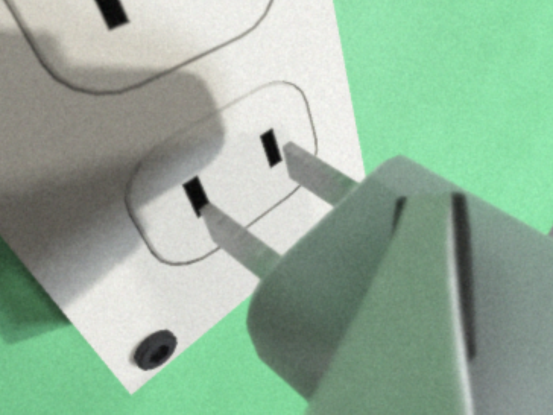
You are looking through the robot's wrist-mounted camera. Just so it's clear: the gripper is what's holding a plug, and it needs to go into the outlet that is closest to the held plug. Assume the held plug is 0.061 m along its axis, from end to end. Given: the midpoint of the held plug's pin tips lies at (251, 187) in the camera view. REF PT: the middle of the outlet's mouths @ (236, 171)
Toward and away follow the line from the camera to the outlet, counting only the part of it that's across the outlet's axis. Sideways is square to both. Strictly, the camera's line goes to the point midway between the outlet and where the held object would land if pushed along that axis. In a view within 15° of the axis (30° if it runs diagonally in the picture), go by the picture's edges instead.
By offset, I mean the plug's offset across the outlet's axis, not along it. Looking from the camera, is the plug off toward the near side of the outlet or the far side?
Near side

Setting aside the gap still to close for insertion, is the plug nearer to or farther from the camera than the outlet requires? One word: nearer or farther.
nearer

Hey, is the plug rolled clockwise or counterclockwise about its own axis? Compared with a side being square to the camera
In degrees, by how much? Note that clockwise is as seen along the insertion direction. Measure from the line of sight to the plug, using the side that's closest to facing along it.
Clockwise, 23°

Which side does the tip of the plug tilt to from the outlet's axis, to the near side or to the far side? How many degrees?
Near side, 7°

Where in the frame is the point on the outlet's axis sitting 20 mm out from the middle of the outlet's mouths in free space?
(320, 238)

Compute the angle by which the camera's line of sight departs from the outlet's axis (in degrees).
44°

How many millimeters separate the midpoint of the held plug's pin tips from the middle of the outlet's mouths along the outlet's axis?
11 mm

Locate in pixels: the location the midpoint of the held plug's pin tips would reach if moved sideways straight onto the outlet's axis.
(278, 205)

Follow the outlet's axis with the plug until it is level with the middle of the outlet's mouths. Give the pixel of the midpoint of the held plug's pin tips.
(208, 153)
